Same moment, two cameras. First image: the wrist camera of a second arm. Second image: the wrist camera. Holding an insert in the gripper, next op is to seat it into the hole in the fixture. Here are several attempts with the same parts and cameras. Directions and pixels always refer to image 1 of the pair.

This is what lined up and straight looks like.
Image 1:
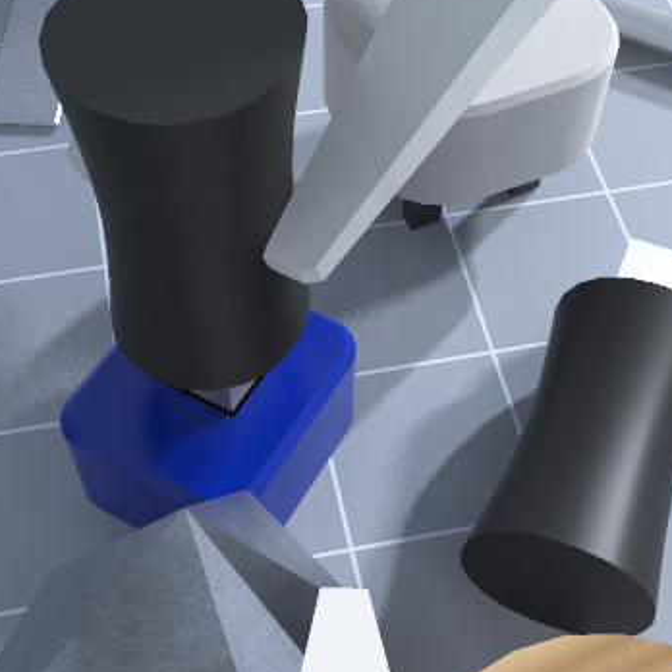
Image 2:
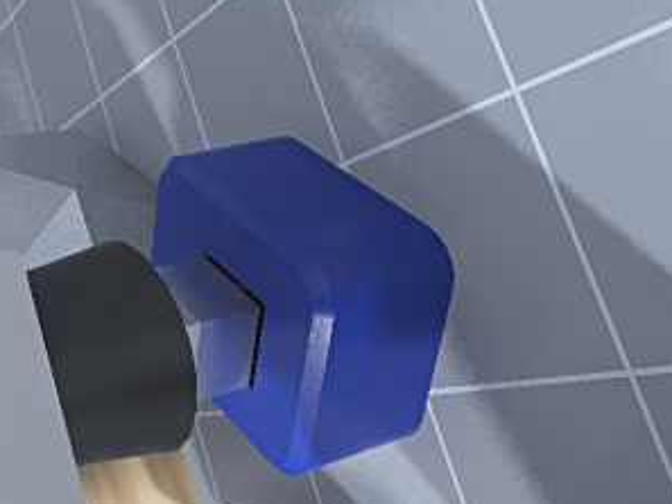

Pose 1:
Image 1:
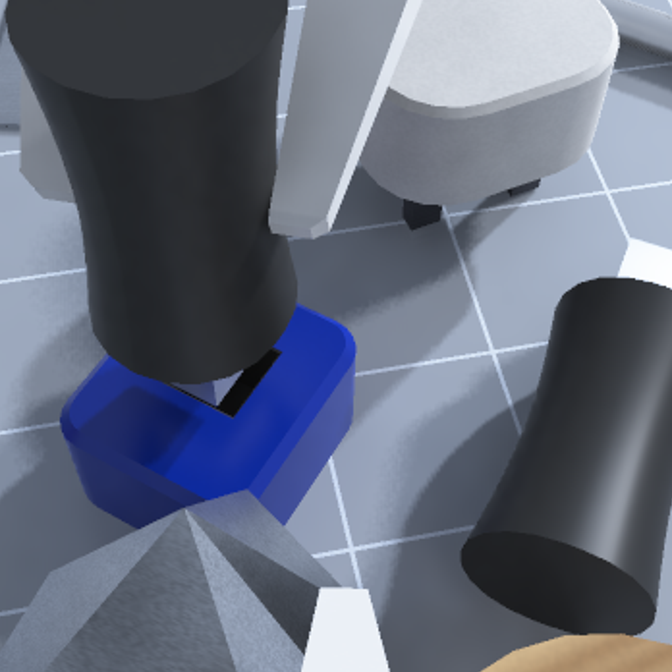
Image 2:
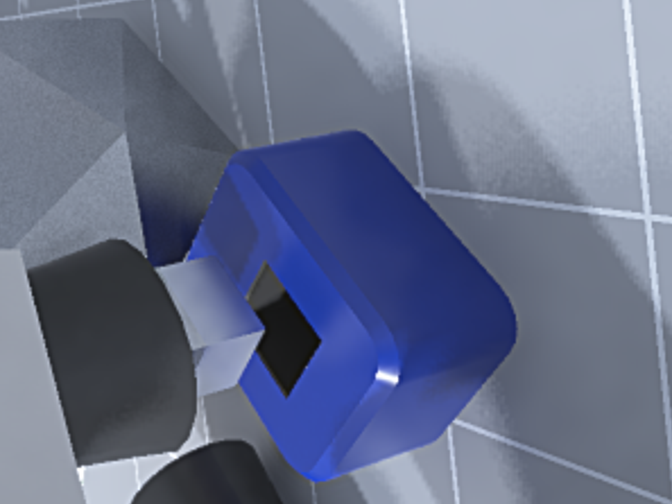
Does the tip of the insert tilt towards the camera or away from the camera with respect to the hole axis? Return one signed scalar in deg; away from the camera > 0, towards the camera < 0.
0
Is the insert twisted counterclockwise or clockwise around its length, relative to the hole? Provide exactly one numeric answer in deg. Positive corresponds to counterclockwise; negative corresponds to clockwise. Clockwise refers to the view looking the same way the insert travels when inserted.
1
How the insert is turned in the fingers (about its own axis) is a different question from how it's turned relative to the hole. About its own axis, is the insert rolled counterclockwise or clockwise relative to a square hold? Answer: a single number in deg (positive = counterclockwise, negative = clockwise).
-19
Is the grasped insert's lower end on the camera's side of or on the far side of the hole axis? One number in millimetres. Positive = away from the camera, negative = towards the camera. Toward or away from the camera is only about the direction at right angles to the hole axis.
-3
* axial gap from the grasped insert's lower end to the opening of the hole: 6 mm
